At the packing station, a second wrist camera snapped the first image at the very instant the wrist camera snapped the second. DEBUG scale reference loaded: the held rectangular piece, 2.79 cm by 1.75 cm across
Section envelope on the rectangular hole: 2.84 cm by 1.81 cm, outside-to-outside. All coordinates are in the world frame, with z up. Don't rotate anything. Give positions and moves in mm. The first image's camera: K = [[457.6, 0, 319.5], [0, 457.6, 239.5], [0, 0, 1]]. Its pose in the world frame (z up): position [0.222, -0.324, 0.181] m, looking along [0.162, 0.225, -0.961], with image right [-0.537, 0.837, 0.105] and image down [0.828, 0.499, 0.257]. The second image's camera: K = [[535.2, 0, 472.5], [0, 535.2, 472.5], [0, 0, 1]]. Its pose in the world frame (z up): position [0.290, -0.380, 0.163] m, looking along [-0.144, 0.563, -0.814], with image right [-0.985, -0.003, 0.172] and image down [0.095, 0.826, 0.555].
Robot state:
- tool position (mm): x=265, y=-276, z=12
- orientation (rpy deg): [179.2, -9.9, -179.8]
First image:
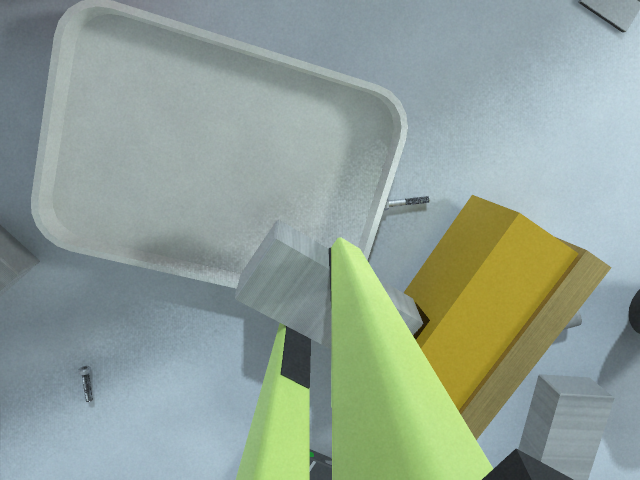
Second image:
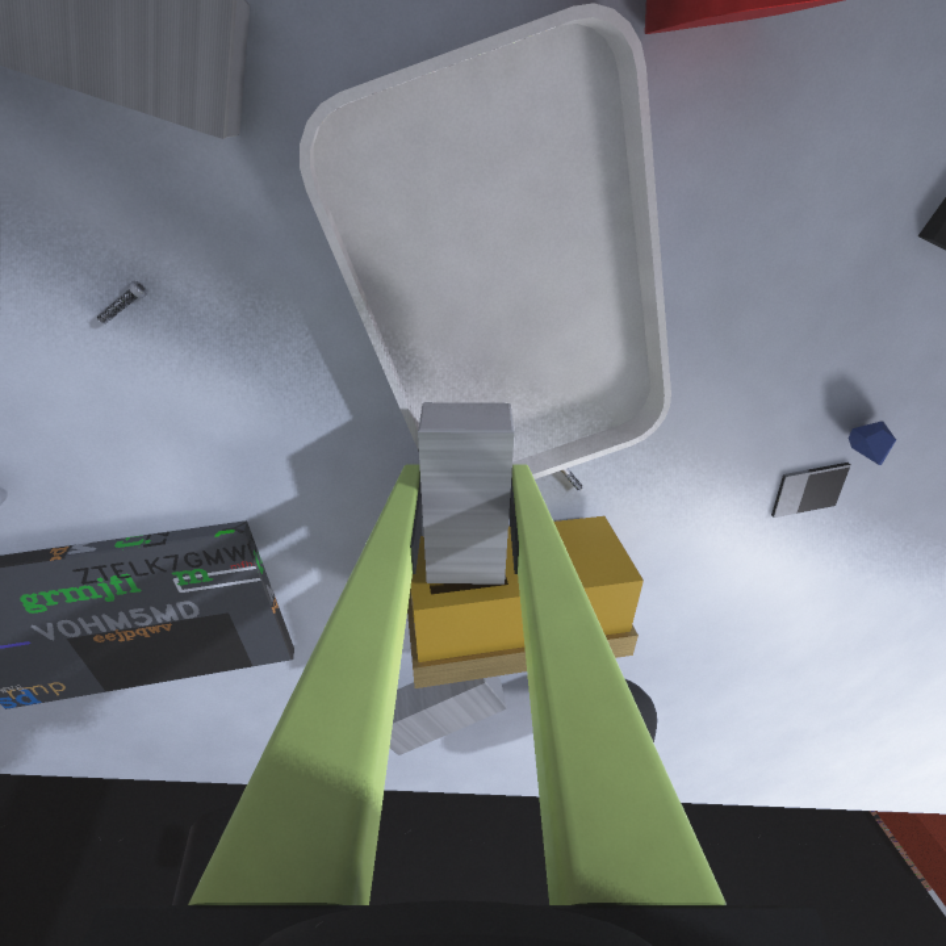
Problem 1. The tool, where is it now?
x=265, y=-276, z=12
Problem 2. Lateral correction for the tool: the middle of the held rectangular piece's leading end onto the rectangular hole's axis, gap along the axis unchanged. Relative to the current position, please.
x=0, y=0, z=0
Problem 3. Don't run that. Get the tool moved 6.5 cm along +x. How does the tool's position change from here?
x=65, y=0, z=0
